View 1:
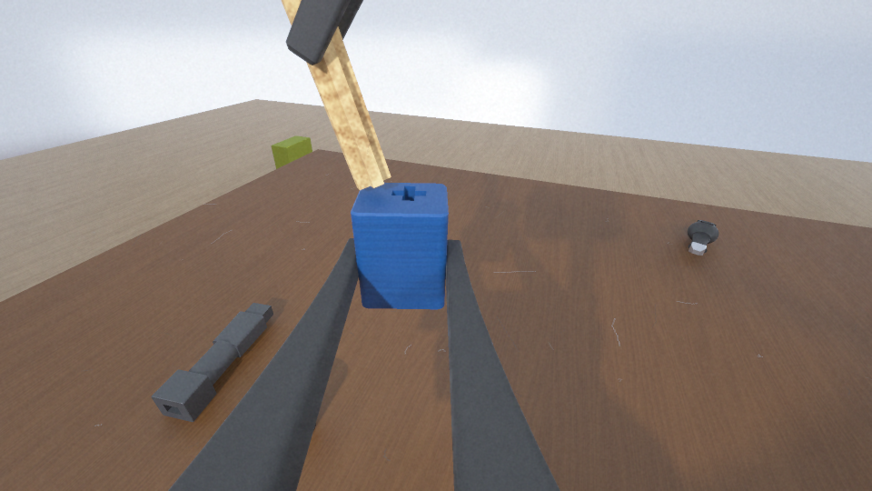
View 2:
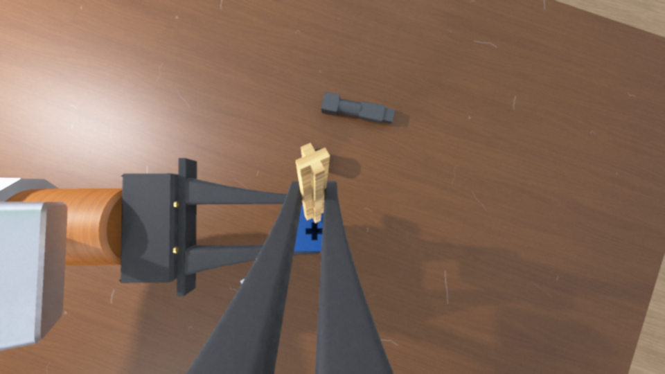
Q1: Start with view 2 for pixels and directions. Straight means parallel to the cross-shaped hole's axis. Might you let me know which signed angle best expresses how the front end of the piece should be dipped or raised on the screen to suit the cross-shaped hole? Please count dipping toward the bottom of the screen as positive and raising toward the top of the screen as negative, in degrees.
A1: -16.8°
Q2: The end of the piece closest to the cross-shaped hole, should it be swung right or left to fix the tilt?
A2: It should be swung right.
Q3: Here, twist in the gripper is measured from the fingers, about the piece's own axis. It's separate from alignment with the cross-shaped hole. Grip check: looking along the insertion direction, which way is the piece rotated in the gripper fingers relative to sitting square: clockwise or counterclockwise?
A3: Counterclockwise
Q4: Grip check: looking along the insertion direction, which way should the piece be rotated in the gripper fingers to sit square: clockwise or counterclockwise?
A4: Clockwise
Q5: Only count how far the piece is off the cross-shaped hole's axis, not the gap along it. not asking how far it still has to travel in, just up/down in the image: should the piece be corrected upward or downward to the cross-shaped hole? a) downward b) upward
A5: a
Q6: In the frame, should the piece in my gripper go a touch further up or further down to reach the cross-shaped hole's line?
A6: down
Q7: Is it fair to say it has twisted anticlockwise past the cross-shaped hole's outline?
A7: Yes
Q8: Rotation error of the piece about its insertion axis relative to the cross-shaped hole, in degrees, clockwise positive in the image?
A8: -26.2
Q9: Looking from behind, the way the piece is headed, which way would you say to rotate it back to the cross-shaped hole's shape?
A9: Clockwise.
